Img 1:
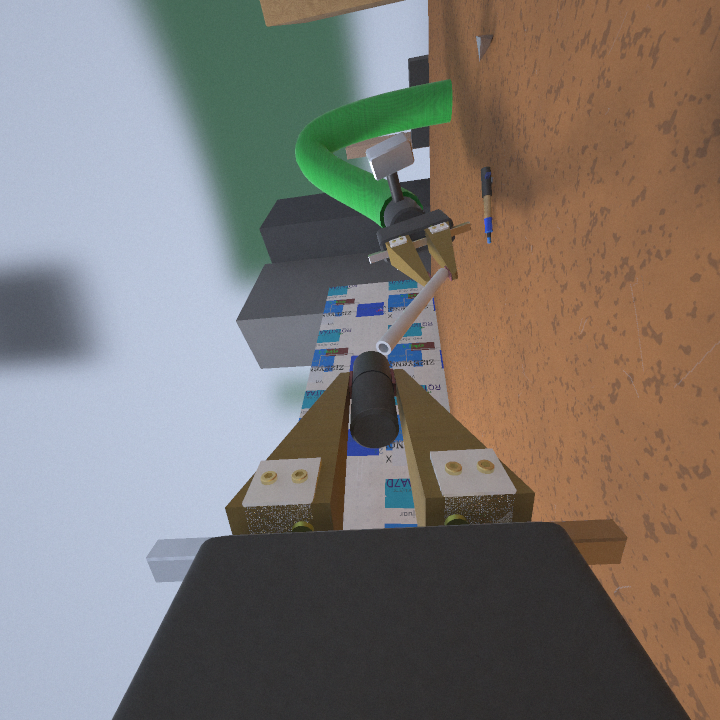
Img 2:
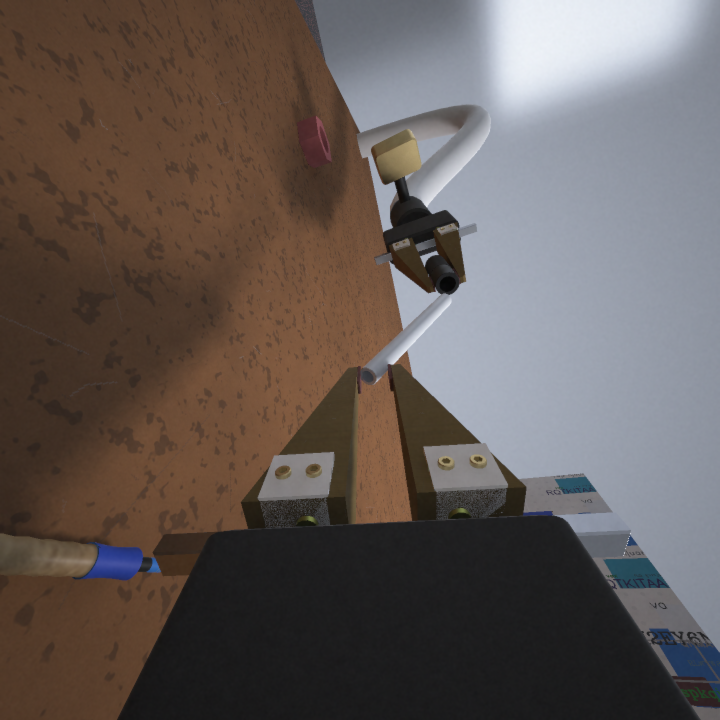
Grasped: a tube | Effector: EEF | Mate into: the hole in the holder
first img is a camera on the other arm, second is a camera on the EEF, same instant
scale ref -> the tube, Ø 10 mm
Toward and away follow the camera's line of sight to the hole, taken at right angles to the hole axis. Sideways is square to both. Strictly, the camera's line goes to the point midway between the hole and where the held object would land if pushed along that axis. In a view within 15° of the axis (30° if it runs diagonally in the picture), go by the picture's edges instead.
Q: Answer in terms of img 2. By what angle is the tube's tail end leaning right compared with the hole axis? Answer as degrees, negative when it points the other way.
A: -25
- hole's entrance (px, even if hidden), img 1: [371, 367]
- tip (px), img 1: [383, 348]
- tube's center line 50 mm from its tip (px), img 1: [413, 310]
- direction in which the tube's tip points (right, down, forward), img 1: [-0.47, 0.55, -0.68]
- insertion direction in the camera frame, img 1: [-0.01, 0.44, -0.90]
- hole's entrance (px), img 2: [447, 284]
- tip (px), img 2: [444, 300]
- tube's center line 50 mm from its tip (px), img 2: [419, 325]
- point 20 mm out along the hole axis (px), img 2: [453, 293]
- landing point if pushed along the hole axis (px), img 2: [438, 288]
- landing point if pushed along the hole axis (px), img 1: [386, 367]
